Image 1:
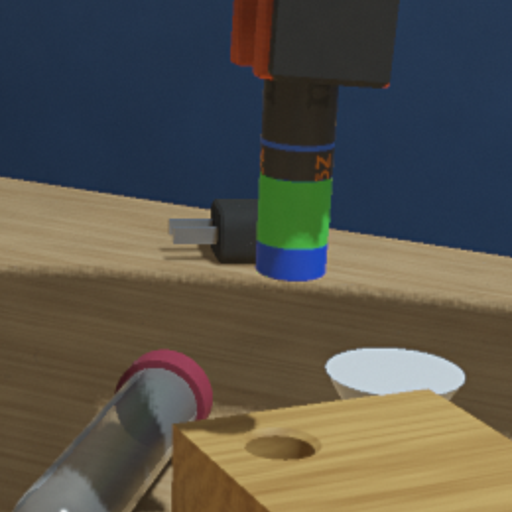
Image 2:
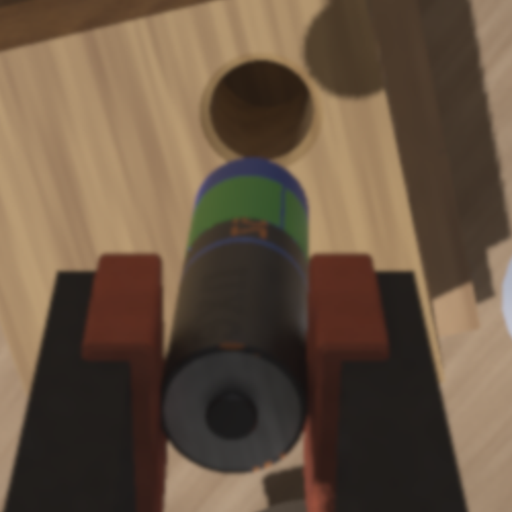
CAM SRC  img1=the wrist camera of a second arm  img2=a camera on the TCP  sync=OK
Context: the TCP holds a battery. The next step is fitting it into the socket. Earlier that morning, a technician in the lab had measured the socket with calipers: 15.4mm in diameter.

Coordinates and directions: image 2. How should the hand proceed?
It's lined up and straight, so guide it straight in.
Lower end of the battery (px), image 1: (290, 272)
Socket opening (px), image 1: (280, 443)
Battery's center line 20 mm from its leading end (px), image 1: (296, 170)
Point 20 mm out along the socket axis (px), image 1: (285, 354)
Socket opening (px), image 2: (261, 113)
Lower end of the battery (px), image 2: (251, 211)
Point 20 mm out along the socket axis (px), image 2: (256, 161)
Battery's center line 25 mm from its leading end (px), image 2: (243, 298)
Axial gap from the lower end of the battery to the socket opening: 37.2 mm
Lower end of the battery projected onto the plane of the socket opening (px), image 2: (261, 114)
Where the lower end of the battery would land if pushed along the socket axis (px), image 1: (280, 443)
